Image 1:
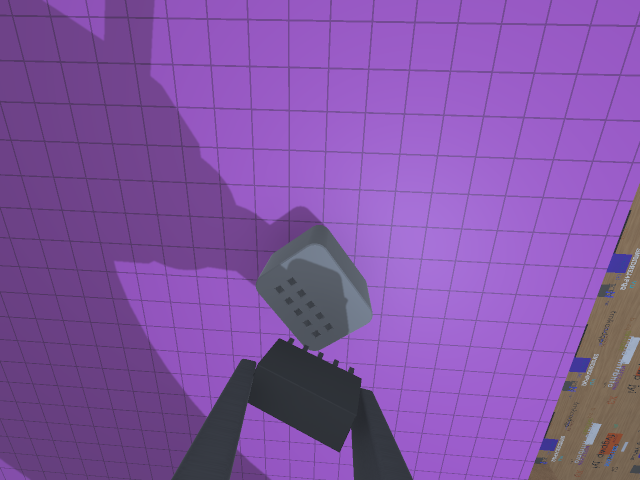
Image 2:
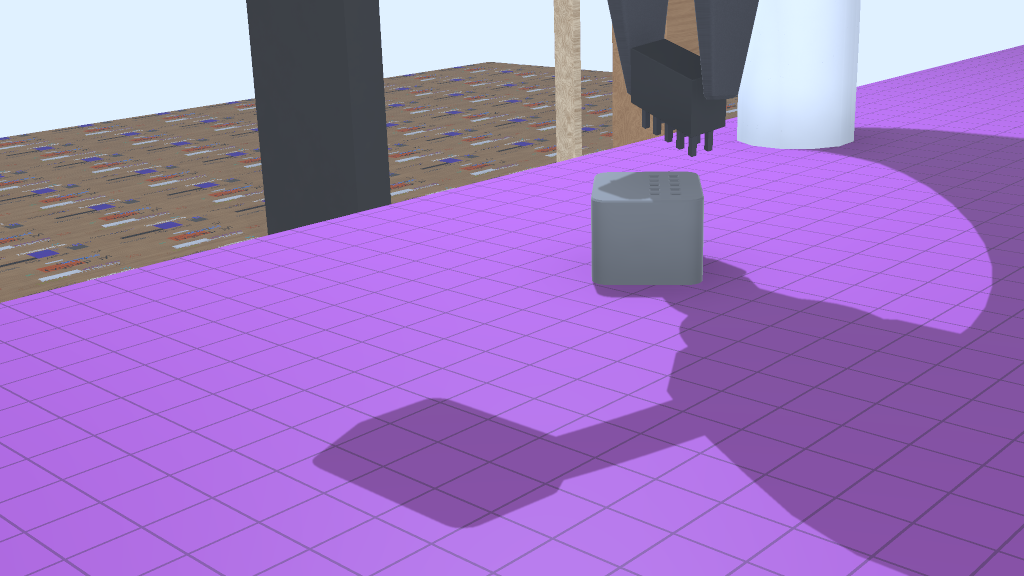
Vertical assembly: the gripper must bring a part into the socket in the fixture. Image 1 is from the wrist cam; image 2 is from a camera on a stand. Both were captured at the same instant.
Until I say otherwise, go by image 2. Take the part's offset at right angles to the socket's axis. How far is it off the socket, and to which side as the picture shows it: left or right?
4.6 mm to the right
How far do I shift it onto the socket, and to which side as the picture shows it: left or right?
4.6 mm to the left
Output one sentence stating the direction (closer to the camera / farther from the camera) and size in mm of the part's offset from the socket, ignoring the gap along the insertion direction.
The part is 21.3 mm farther from the camera.
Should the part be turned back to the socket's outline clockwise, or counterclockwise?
clockwise
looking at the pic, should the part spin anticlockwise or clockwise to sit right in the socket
clockwise
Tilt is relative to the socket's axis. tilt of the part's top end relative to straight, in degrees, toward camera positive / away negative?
+16°
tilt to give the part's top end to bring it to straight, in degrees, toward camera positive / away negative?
-16°
